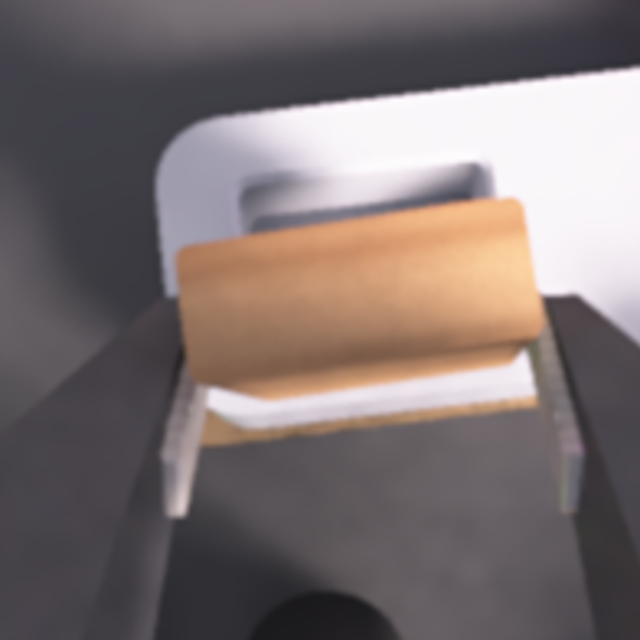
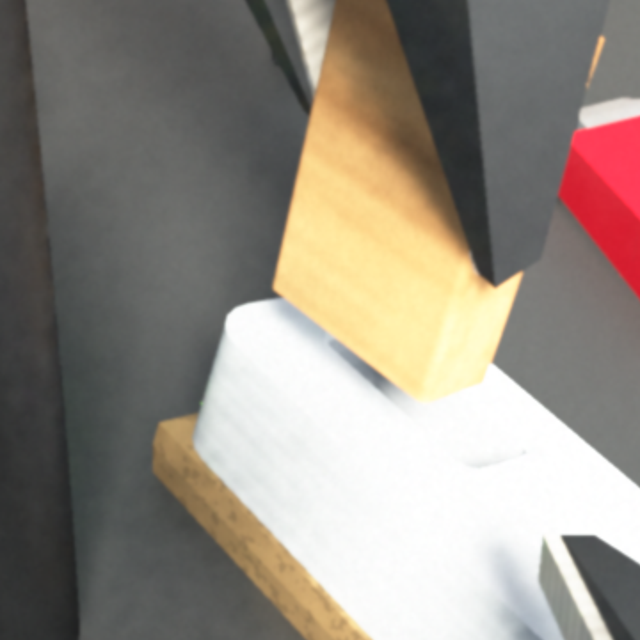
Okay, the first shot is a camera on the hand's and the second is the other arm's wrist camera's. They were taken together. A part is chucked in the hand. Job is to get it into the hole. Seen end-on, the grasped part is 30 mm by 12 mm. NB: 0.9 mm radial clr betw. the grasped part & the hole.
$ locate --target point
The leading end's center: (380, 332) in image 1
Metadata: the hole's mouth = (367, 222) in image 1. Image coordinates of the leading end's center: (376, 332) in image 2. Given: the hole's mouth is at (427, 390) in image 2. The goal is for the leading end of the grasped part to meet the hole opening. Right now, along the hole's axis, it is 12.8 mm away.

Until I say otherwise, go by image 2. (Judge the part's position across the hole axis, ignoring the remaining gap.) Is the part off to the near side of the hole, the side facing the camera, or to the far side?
near

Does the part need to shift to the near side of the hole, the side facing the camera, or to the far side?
far

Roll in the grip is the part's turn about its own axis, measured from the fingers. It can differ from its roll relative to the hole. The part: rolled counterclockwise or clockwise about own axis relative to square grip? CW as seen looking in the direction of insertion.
Counterclockwise
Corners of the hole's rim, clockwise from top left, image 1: (235, 184), (484, 155), (499, 261), (247, 291)
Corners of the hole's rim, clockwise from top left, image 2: (324, 335), (390, 321), (534, 446), (469, 467)
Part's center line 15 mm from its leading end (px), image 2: (404, 230)
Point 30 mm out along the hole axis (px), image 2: (506, 204)
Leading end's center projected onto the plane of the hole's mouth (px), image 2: (346, 410)

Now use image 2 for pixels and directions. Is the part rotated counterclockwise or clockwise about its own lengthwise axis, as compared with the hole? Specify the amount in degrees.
1° counterclockwise

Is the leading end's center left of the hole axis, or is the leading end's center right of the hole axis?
Left

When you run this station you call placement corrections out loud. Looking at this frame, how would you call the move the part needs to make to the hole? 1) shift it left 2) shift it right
2
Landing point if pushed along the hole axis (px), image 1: (380, 347)
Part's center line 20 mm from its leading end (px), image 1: (372, 317)
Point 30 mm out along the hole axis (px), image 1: (365, 159)
